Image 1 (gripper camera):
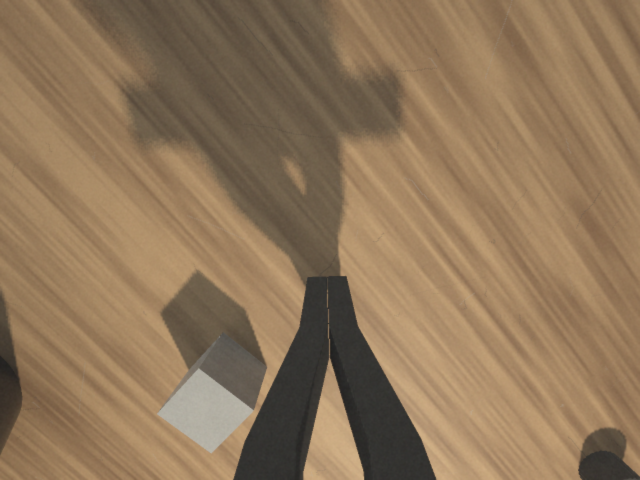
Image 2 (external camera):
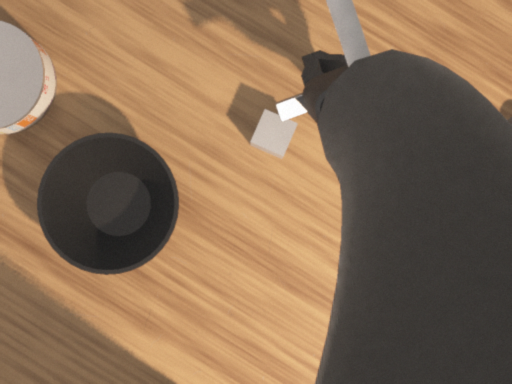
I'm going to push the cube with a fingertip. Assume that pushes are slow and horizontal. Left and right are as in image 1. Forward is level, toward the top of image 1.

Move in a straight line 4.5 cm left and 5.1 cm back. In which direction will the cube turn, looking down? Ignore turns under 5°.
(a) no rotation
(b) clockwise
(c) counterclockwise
b
